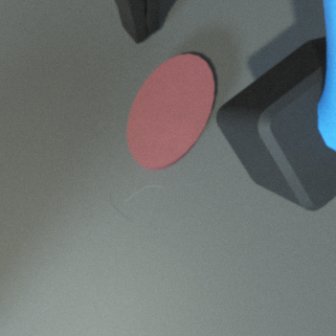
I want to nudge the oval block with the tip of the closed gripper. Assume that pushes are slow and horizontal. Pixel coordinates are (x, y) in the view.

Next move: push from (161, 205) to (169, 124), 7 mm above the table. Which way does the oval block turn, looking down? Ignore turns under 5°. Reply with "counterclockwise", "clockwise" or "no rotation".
no rotation
